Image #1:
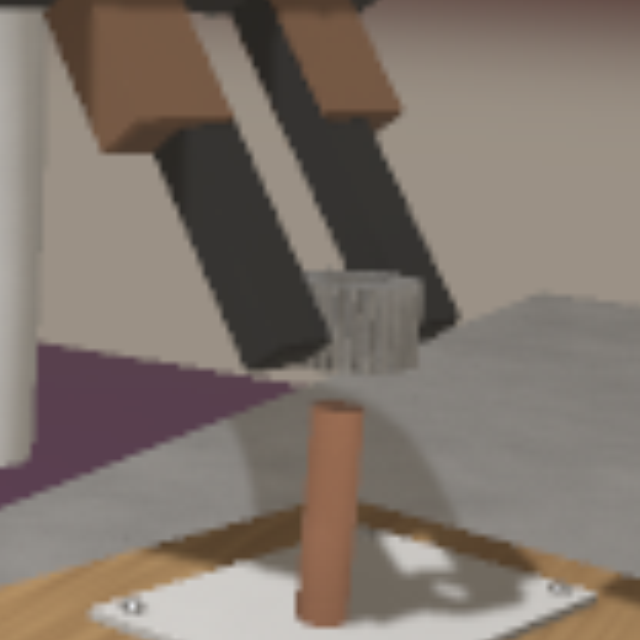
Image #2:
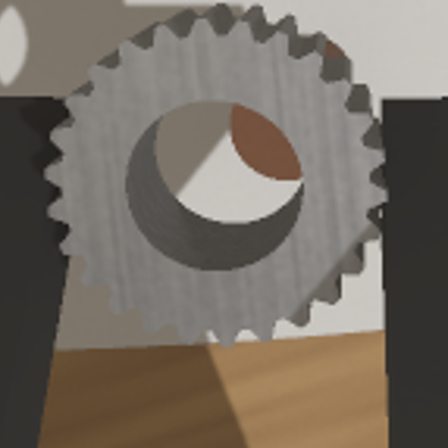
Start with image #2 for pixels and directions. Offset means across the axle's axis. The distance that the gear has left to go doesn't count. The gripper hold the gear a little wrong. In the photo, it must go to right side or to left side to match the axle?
Right side
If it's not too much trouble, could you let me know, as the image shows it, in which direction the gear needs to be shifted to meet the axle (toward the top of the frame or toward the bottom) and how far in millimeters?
Toward the top of the frame, 0.8 mm
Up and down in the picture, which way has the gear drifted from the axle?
Down
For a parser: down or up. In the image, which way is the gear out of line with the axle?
down
